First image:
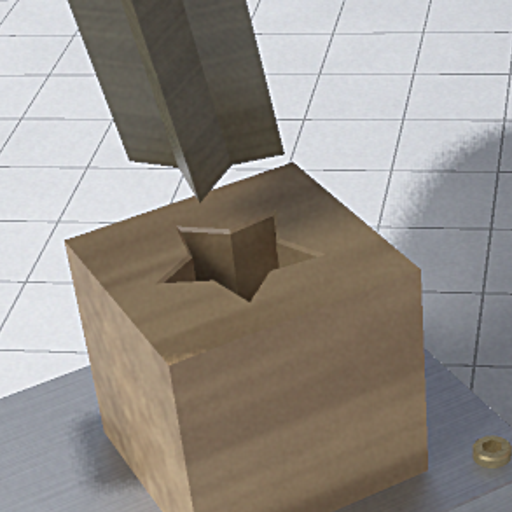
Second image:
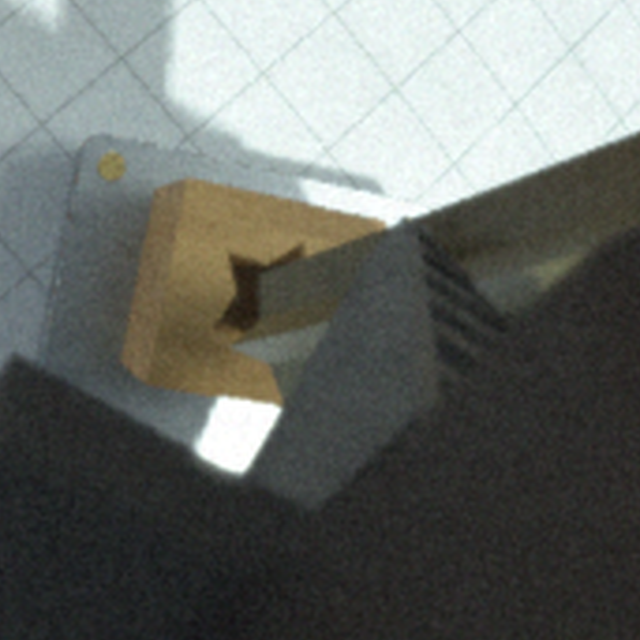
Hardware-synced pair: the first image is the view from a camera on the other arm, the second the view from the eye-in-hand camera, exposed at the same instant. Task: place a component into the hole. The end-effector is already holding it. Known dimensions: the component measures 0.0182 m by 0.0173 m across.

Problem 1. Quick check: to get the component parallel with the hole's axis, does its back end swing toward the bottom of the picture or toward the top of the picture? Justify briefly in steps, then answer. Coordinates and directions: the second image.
Tip at x=288, y=337
30 mm back along its center line: x=431, y=301
If it were straight, that would be at x=367, y=361
The difference has a component of 74.8 px toward the top of the picture
At about 9.18 px/mm, that's 74.8 / 9.18 = 8.1 mm
Its back end leans asin(8.1 / 30) = 16° that way, so its tip points toward the bottom of the picture
So: down
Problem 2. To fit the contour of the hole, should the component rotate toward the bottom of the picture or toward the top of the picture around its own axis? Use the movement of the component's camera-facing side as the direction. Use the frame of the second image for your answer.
down
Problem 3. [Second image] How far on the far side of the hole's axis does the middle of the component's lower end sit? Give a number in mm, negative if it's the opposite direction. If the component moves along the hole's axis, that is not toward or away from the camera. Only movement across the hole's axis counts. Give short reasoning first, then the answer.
The second image: tip at x=288, y=337, hole at x=271, y=301
The first image: tip at x=210, y=142, hole at x=236, y=254
Let g be the gap along the axis, d the offset away from the second image's camera, and s the offset downward in the second image
s ≈ 4.4 mm
In the second image it looks 3.2 mm out along the axis: 0.27 g + 0.96 d - 0.05 s = 3.2
In the first image it looks 13.1 mm out along the axis: 0.85 g - 0.18 d + 0.5 s = 13.1
Solving: g = 12.8 mm, d = 0.0 mm
So: 0.0
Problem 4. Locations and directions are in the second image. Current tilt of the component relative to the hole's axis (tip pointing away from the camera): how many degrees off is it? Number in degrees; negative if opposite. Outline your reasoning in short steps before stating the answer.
Tip at x=288, y=337
30 mm back along its center line: x=431, y=301
If it were straight, that would be at x=367, y=361
The difference has a component of 54.1 px further from the camera
At about 8.32 px/mm, that's 54.1 / 8.32 = 6.5 mm
Its back end leans asin(6.5 / 30) = 13° that way, so its tip points nearer to the camera
So: -13
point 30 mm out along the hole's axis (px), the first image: x=206, y=14
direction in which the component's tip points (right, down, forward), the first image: [0.16, 0.51, 0.84]
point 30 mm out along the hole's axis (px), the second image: x=338, y=314
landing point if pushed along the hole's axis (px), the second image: x=263, y=330
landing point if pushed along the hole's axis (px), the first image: x=223, y=237
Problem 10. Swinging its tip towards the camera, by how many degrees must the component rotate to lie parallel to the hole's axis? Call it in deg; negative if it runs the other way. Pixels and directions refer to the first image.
19
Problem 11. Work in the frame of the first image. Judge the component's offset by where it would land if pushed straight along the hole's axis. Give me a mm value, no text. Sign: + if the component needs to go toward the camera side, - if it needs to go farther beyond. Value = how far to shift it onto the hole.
4.2
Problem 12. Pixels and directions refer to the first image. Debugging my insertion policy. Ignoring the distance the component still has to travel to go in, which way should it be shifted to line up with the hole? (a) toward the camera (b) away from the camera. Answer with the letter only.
a
